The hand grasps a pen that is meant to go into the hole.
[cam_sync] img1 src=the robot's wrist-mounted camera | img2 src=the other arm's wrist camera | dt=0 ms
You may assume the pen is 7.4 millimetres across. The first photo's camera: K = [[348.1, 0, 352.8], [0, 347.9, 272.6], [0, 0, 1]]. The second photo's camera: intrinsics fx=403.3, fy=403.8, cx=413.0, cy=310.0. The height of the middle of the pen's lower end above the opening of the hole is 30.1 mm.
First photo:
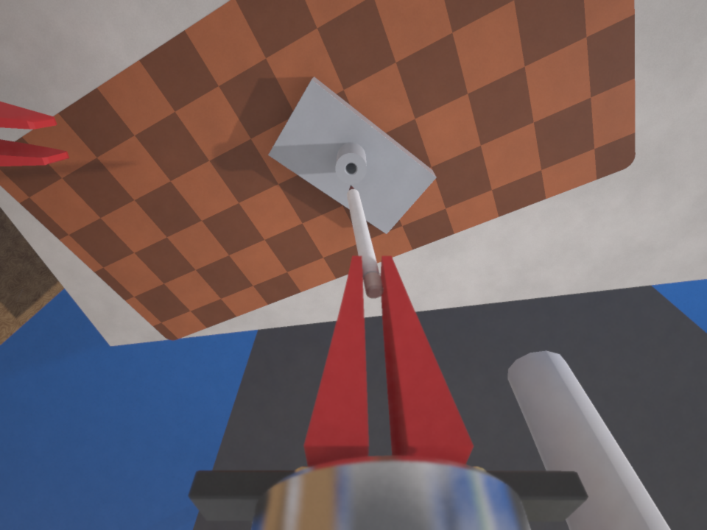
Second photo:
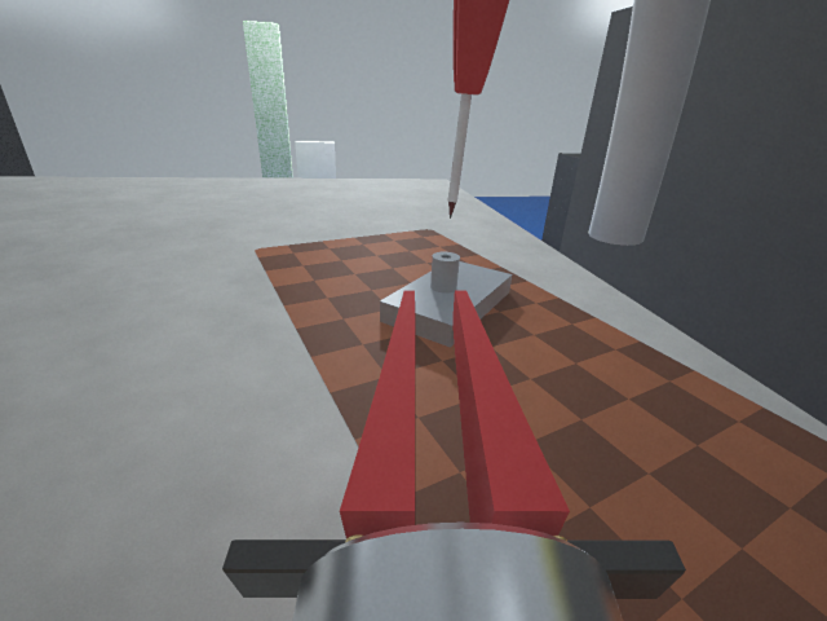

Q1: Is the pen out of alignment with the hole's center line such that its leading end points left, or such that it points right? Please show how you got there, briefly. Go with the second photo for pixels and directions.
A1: Leading end at (450, 218)
50 mm back along its center line: (459, 148)
If it were straight, that would be at (456, 148)
The difference has a component of 3.4 px right
At about 1.41 px/mm, that's 3.4 / 1.41 = 2.4 mm
Its back end leans asin(2.4 / 50) = 3° that way, so its leading end points left
So: Left
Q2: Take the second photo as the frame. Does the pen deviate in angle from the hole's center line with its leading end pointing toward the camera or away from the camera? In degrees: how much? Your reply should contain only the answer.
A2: Toward, 7 degrees
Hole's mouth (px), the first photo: (351, 168)
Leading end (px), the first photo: (350, 185)
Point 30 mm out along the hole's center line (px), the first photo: (350, 184)
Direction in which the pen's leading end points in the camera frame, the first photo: [-0.10, -0.62, 0.78]
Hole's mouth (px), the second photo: (446, 256)
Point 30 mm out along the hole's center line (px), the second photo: (449, 219)
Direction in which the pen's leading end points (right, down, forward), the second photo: [-0.10, 0.93, 0.36]
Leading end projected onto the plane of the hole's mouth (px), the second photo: (447, 256)
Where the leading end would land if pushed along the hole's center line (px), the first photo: (351, 169)
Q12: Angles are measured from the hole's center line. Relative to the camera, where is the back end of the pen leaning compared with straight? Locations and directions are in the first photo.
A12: Away from the camera
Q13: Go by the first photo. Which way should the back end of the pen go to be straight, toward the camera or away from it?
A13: Toward the camera, by 4°.
